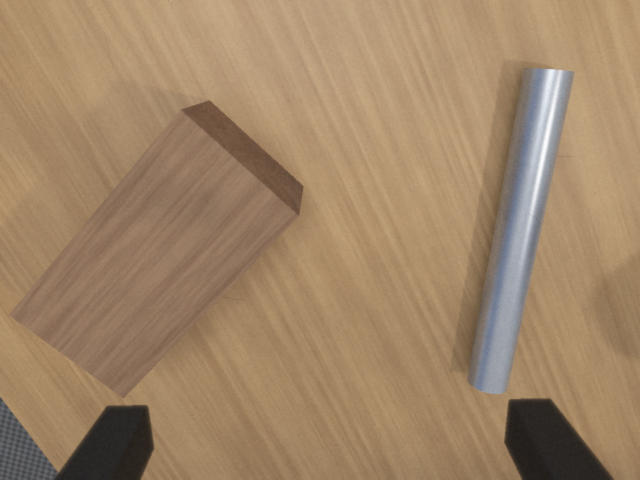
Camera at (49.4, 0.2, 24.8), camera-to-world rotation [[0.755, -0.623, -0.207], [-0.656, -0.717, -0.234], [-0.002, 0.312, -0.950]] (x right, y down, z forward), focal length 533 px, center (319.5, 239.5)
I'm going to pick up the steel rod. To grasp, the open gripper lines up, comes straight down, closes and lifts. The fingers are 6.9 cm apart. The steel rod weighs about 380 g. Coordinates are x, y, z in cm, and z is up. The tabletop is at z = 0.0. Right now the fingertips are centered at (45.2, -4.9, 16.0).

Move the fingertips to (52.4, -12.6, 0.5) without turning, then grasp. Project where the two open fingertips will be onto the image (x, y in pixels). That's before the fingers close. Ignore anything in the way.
(471, 235) and (616, 232)

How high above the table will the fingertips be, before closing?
0.5 cm

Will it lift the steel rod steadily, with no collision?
Yes

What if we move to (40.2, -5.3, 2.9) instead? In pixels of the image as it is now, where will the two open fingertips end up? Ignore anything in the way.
(170, 305) and (323, 302)

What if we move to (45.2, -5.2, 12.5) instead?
(201, 346) and (467, 341)

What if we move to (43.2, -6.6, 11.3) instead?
(196, 398) and (430, 394)

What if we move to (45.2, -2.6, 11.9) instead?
(133, 267) and (401, 262)

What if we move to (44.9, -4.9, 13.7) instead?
(174, 369) and (465, 364)

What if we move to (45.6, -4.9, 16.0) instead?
(168, 414) and (526, 408)
